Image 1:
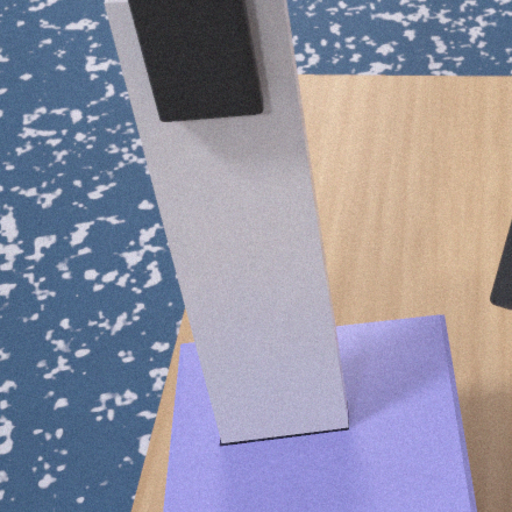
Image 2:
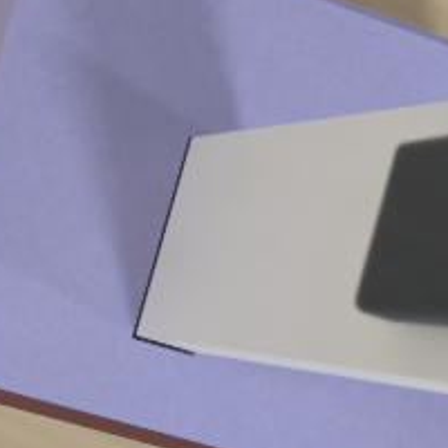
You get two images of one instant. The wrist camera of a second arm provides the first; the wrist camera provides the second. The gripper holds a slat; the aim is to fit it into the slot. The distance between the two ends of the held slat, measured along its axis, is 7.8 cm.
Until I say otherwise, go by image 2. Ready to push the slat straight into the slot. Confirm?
Yes. It's lined up and straight, so push it straight in.
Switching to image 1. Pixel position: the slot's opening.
(285, 423)
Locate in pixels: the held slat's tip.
(285, 422)
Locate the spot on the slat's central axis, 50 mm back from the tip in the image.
(234, 175)
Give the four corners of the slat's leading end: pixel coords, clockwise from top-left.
(223, 416), (347, 401), (348, 428), (221, 444)
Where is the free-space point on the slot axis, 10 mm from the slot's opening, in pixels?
(276, 380)
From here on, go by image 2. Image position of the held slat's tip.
(192, 244)
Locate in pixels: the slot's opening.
(191, 246)
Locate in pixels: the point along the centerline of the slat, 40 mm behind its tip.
(341, 246)
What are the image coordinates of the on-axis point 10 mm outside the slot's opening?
(223, 247)
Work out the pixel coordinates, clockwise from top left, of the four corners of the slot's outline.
(189, 136), (250, 156), (194, 356), (131, 338)
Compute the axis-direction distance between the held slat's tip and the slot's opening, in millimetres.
0.2 mm
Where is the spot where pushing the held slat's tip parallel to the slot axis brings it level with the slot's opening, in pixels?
(192, 244)
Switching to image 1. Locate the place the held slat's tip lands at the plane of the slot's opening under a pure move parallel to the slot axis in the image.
(286, 423)
